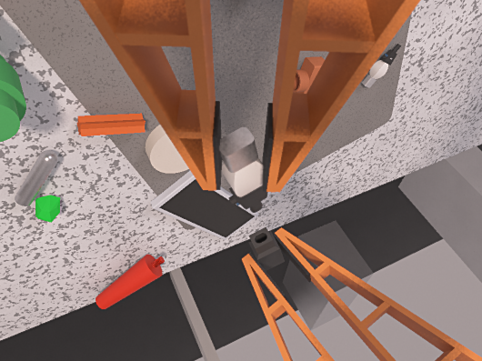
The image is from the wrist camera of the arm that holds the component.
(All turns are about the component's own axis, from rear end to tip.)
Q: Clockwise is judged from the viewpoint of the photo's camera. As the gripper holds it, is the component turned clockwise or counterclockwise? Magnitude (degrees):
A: Counterclockwise, 30°
